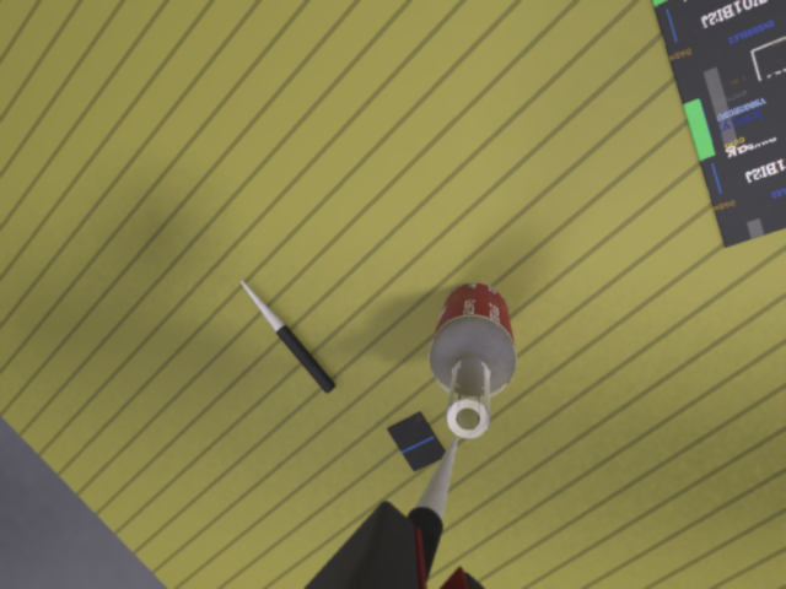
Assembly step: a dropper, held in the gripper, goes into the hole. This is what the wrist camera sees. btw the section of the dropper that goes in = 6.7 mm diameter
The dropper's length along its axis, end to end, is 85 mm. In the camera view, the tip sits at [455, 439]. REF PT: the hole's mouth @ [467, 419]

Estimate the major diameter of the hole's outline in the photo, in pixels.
24 px
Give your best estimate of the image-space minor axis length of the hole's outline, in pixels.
22 px
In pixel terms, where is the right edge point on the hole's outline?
[479, 420]
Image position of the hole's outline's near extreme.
[468, 408]
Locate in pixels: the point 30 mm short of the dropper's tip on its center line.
[432, 503]
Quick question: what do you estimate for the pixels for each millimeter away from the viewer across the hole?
3.1
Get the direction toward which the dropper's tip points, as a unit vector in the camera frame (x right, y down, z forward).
[0.29, -0.20, 0.93]
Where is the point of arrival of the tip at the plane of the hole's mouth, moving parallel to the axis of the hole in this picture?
[457, 420]
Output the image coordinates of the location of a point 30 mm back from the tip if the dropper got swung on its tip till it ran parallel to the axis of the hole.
[448, 505]
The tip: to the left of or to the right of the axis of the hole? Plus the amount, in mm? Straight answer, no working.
Left, 3.0 mm
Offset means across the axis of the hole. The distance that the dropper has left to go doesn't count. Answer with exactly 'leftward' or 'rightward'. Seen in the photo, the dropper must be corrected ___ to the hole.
rightward
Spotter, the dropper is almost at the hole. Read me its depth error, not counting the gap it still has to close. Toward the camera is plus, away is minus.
-0.8 mm
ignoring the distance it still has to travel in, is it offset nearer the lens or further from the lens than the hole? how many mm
further from the lens, 0.8 mm
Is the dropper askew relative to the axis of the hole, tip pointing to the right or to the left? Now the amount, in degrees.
Right, 7°
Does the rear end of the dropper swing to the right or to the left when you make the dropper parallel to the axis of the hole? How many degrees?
Right, 7°
